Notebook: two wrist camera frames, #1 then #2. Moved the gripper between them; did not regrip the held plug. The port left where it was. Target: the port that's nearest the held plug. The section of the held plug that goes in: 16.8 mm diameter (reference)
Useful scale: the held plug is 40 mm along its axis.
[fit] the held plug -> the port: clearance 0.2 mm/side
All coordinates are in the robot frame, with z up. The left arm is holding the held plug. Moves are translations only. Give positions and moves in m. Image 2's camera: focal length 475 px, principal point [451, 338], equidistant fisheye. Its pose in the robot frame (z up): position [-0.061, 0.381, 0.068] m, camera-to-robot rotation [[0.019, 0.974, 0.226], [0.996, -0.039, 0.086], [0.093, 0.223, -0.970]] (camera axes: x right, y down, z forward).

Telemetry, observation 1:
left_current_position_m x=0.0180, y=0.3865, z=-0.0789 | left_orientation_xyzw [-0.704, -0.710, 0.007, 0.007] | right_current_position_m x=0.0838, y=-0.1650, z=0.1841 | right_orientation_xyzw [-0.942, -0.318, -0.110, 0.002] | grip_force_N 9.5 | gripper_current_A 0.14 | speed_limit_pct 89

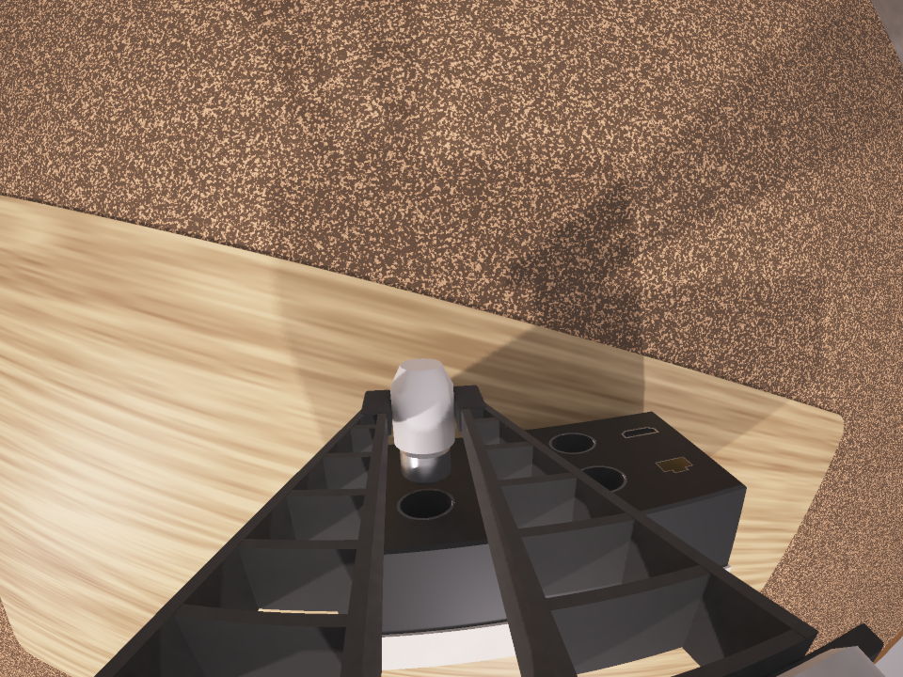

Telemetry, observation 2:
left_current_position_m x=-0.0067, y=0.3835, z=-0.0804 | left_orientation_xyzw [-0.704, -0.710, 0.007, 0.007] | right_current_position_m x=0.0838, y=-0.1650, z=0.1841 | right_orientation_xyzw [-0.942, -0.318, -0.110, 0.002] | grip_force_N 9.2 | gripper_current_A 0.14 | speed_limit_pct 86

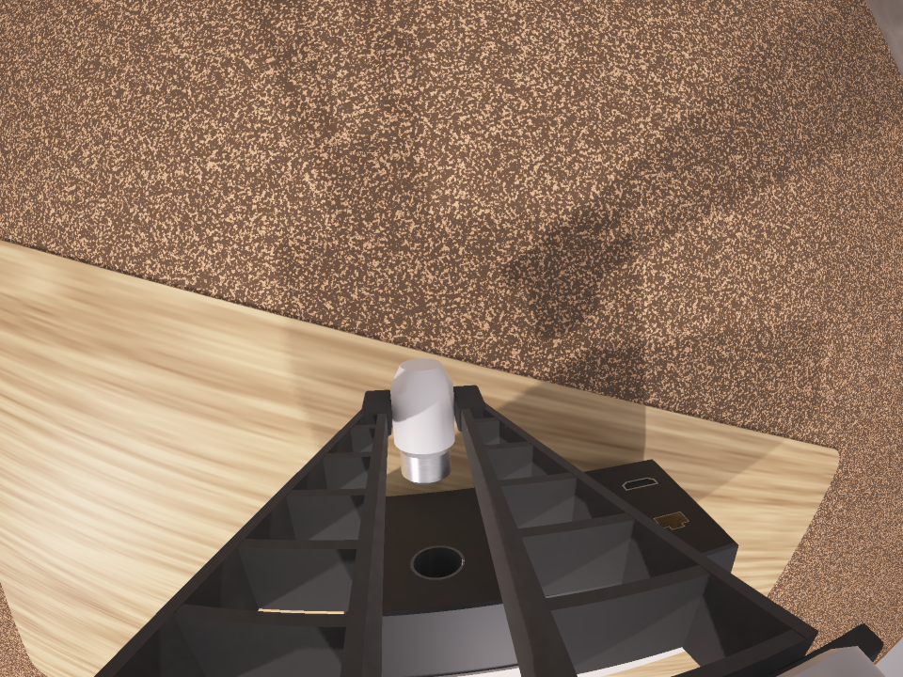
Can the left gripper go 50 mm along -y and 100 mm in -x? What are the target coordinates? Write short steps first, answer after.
Now at x=-0.0067, y=0.3835, z=-0.0804
Move by x=-0.1000, y=-0.0500, z=0.0000
x: -0.0067 - 0.1000 = -0.1067
y: 0.3835 - 0.0500 = 0.3335
z: -0.0804 + 0.0000 = -0.0804
Answer: x=-0.1067, y=0.3335, z=-0.0804
